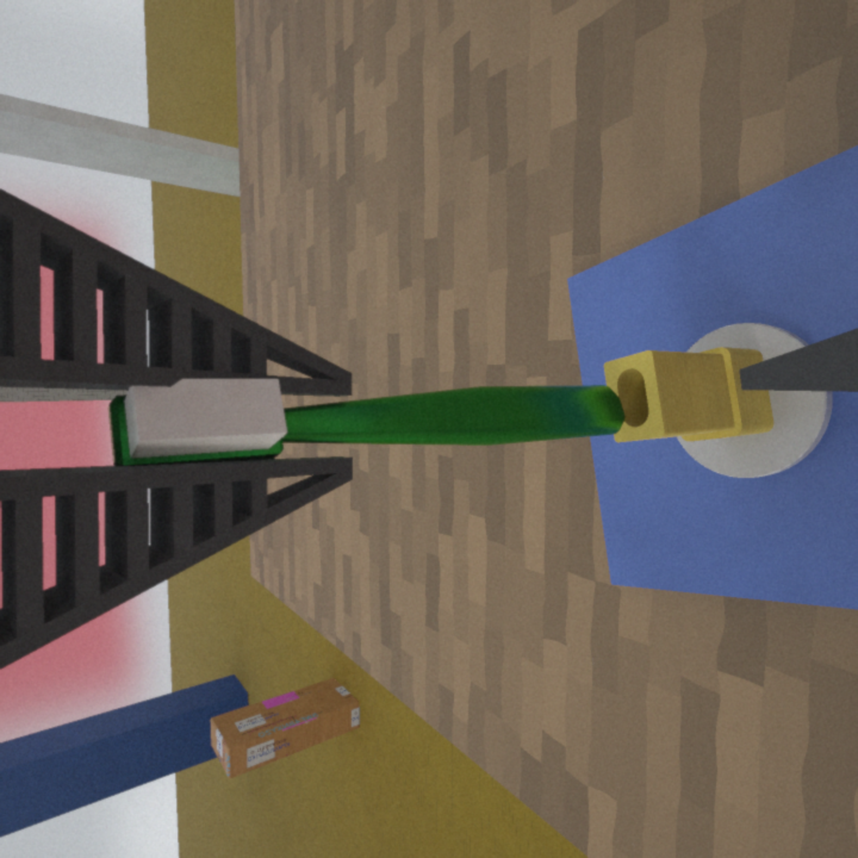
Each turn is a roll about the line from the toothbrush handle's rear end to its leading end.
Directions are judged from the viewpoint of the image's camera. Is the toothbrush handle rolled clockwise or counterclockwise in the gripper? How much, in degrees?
counterclockwise, 18°
